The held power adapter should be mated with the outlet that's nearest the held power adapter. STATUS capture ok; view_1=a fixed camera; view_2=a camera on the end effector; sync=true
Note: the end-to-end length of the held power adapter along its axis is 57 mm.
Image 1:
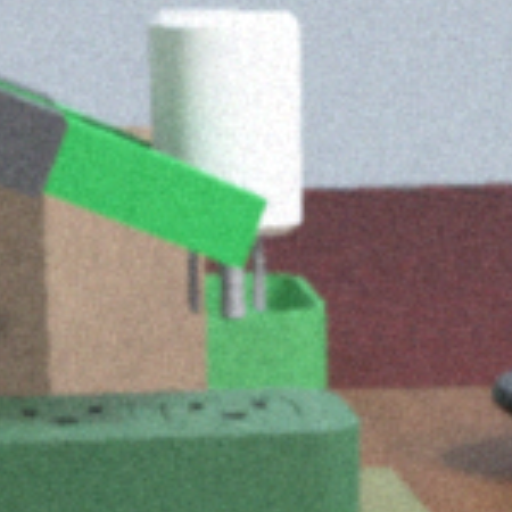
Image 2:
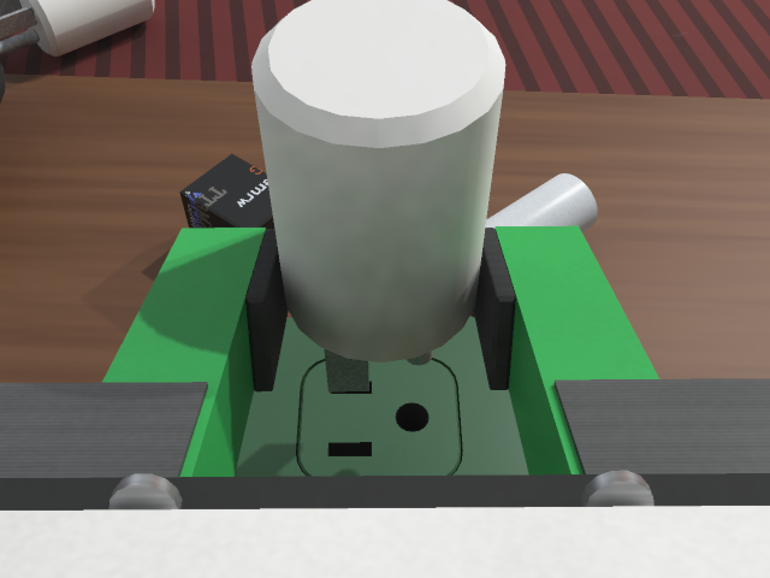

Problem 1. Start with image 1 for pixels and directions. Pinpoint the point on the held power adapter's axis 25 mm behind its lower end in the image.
[226, 185]
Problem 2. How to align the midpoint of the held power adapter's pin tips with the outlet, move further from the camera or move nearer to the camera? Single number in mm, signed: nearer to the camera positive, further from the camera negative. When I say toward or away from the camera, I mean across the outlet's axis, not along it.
-0.5
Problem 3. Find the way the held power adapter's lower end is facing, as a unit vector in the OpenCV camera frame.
[-0.01, 0.98, 0.21]
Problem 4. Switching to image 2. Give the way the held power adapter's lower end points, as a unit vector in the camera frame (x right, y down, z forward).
[0.00, 0.64, 0.77]
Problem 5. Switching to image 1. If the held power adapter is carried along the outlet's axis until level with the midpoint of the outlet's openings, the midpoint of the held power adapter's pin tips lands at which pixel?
[231, 410]
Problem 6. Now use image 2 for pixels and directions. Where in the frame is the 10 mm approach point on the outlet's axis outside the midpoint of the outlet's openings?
[378, 386]
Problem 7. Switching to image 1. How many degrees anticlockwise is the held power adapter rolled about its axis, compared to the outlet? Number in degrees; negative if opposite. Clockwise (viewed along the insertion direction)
0
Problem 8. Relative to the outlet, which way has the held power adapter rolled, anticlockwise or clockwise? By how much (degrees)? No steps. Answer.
0°
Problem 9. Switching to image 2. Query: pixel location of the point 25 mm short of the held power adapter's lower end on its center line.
[380, 250]
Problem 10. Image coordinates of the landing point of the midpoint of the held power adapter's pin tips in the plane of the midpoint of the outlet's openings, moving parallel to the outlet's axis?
[381, 416]
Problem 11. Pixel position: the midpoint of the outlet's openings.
[379, 417]
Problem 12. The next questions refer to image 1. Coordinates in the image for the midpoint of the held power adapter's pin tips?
[229, 314]
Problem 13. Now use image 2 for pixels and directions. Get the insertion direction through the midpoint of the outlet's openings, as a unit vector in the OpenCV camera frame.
[0.00, 0.64, 0.77]
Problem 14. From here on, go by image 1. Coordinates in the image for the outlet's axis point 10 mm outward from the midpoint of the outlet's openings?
[229, 360]
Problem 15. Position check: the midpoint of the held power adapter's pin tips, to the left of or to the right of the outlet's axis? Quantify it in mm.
0.2 mm right
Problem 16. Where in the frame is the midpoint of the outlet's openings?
[230, 410]
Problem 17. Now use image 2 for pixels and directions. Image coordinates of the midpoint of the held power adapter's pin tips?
[381, 355]
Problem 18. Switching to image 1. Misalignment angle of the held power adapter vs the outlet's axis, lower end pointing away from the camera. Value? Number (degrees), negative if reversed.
0
